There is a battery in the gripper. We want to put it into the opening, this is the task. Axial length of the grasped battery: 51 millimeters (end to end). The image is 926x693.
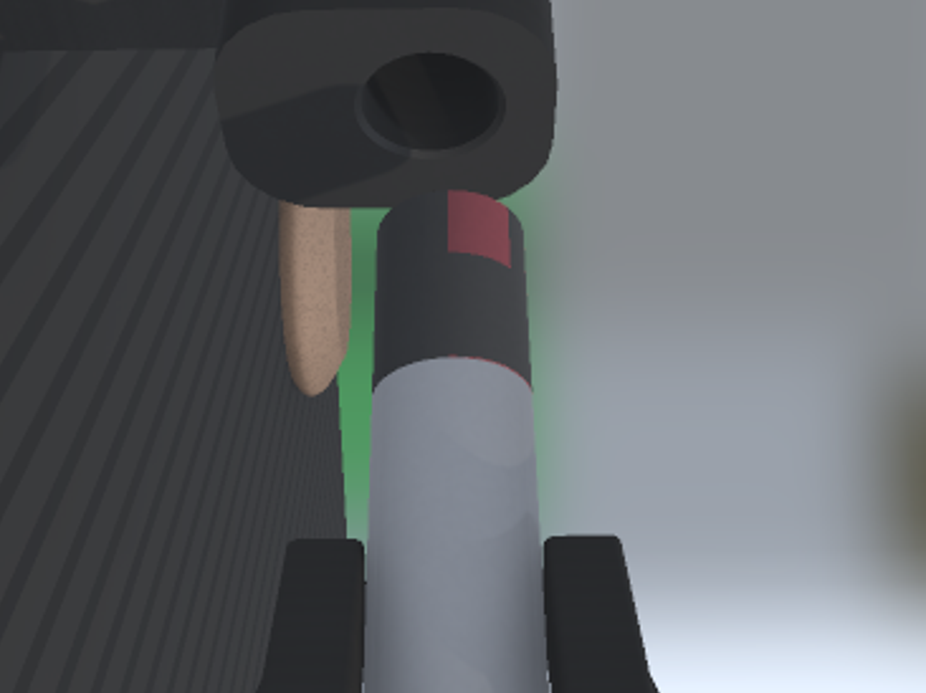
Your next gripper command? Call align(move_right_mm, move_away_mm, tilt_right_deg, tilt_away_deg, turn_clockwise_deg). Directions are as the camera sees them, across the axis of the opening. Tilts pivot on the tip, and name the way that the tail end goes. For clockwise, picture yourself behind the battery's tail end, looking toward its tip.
align(-1.9, 0.9, 0, 0, 0)
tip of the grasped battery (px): (450, 235)
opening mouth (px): (430, 108)
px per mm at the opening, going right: 9.4
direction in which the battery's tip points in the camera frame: [-0.01, -0.80, 0.60]
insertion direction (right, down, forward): [-0.01, -0.80, 0.60]
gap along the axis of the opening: 18.1 mm
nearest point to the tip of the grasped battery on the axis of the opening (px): (430, 241)
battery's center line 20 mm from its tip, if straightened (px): (452, 411)
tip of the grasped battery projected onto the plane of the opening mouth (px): (448, 101)
